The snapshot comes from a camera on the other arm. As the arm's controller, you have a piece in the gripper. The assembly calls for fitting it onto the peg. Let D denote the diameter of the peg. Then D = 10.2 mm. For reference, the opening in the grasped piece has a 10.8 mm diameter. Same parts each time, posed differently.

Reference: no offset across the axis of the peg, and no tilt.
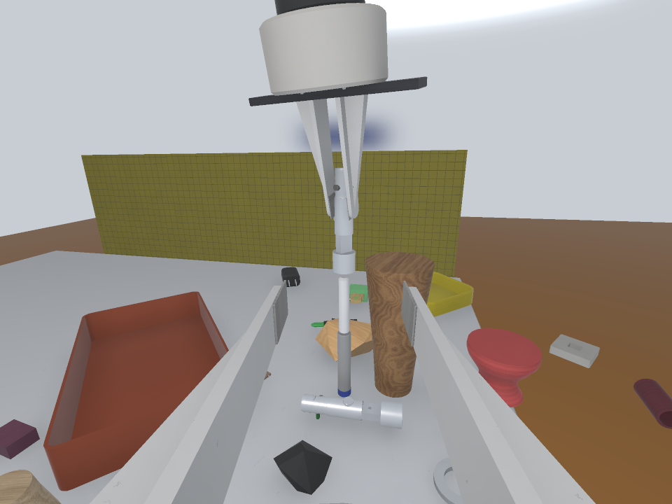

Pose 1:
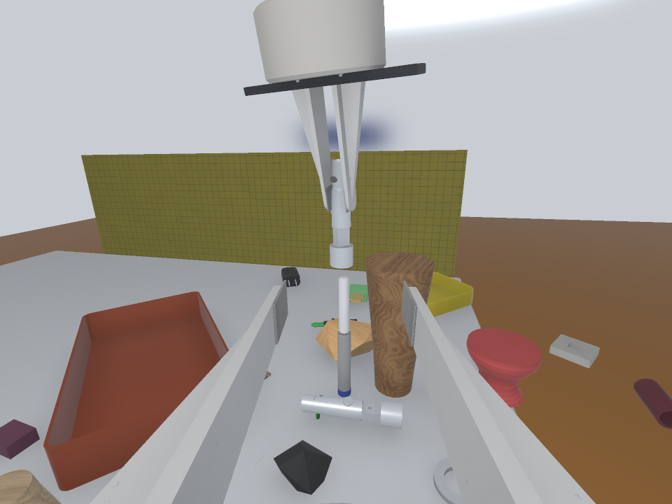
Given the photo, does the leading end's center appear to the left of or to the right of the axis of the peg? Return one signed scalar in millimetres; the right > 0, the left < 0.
-2

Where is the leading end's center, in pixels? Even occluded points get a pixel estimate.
(341, 264)

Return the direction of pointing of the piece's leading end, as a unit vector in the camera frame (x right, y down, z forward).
[0.01, 0.96, 0.29]

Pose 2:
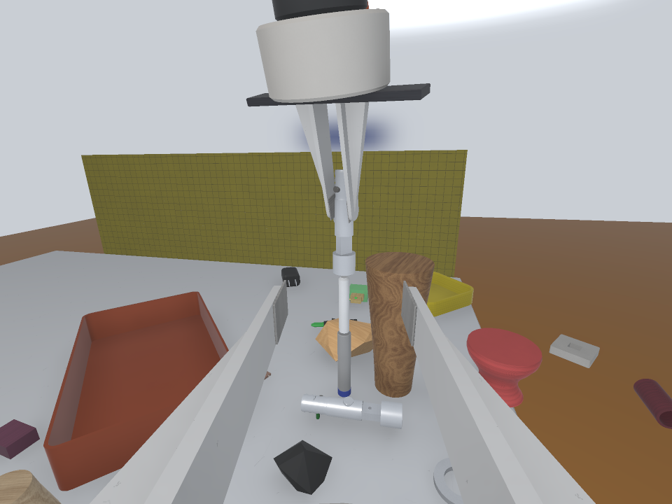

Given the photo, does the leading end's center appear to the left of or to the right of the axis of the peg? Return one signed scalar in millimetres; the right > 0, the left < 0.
0

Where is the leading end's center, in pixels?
(344, 272)

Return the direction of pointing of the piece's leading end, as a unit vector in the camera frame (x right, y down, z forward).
[0.01, 0.96, 0.29]

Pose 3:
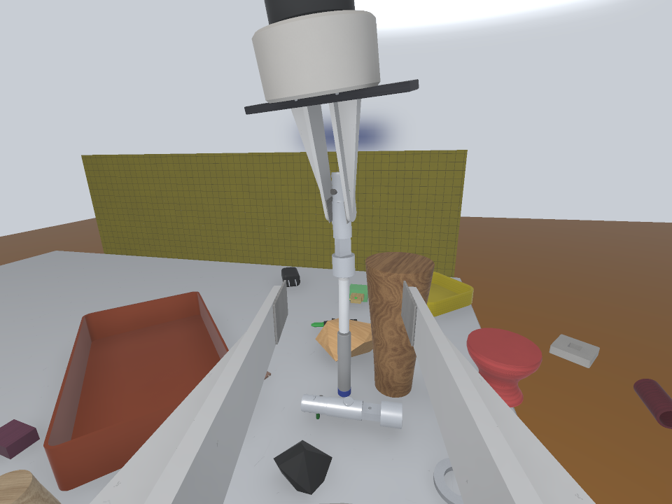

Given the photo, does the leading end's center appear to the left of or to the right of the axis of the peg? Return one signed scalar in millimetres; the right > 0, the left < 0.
0

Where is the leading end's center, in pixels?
(344, 274)

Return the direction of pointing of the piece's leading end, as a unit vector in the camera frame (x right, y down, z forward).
[0.04, 0.96, 0.27]

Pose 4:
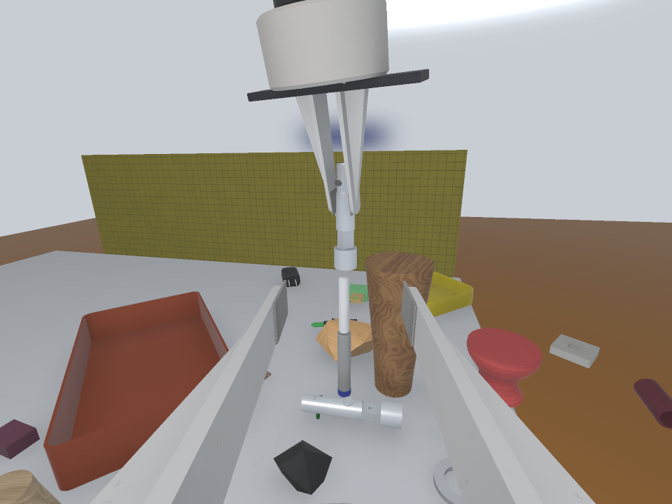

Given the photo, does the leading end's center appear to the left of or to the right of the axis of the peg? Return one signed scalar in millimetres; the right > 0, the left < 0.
1

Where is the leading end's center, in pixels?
(345, 266)

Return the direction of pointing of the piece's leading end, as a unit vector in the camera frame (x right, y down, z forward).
[0.01, 0.96, 0.29]

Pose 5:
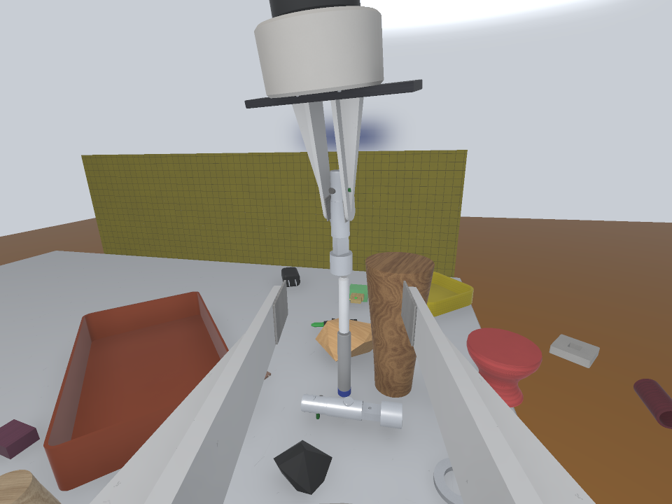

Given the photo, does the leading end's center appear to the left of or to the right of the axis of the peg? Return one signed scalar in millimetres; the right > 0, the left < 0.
-3

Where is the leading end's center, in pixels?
(341, 271)

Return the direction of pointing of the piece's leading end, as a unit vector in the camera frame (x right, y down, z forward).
[0.03, 0.93, 0.36]

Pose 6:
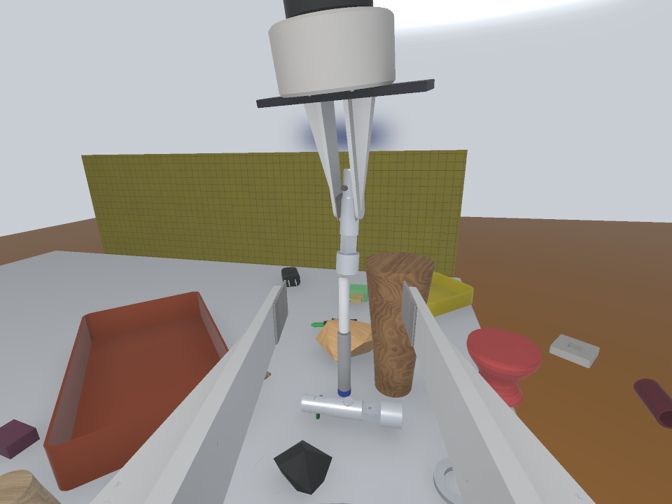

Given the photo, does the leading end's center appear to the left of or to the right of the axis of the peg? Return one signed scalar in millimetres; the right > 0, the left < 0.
3

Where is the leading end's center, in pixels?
(347, 272)

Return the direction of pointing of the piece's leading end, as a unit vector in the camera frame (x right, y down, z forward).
[-0.04, 0.97, 0.23]

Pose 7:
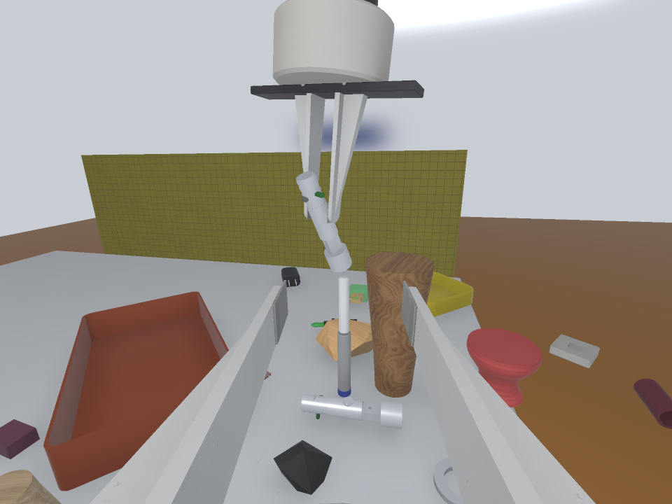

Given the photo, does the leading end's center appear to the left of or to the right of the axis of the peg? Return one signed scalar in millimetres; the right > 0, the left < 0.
-2

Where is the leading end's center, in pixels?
(341, 264)

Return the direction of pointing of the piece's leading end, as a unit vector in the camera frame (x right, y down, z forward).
[0.31, 0.76, 0.57]
